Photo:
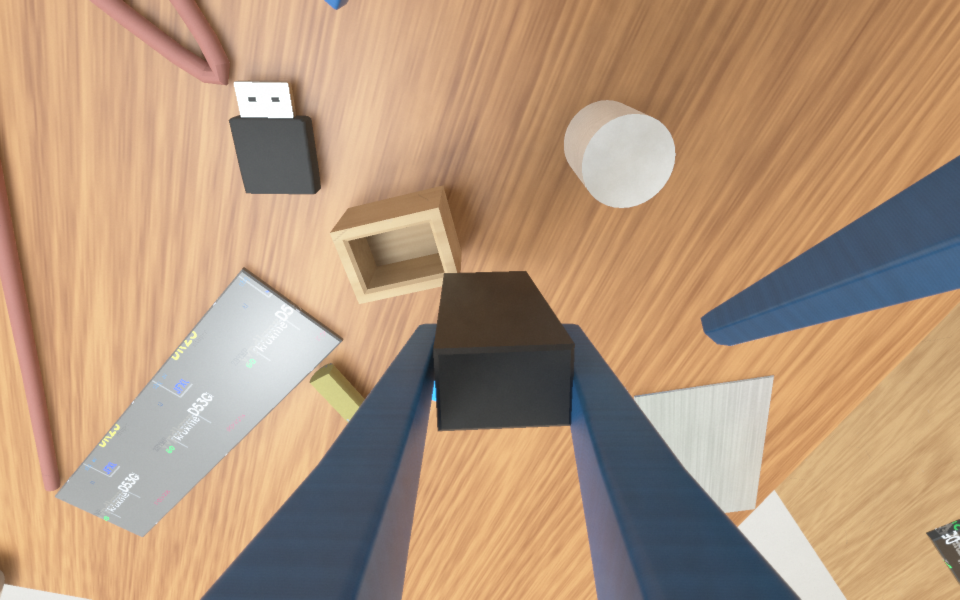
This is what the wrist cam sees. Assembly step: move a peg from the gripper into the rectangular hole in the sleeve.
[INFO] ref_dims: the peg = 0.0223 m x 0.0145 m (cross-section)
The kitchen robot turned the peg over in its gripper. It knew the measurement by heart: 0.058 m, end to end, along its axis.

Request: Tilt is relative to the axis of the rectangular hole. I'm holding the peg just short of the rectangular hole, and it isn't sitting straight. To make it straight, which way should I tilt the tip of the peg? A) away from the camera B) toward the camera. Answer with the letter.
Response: B
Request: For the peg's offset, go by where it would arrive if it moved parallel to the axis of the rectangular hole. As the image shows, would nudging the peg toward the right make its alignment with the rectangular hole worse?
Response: Yes
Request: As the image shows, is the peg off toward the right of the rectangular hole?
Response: Yes
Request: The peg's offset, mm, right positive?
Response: 25.8 mm
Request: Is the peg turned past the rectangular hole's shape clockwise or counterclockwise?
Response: clockwise
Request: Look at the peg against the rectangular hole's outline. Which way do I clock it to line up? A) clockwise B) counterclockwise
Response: B
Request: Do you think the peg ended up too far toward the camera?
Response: No
